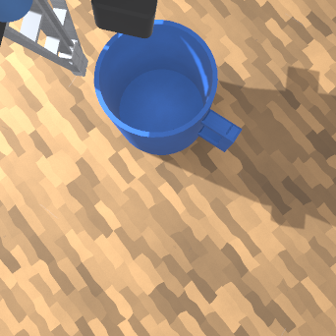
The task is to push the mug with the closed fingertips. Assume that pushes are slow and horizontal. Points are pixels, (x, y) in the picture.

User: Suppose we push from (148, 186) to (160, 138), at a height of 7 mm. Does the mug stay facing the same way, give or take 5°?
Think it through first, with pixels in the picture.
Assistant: In the picture, it goes mostly up.
The center of mass is at (165, 102). Projected to the push's height, it's at (166, 111).
The push's line passes through the center of mass.
Pushing up, through the center of mass, slides it with almost no turn.
Answer: Yes.
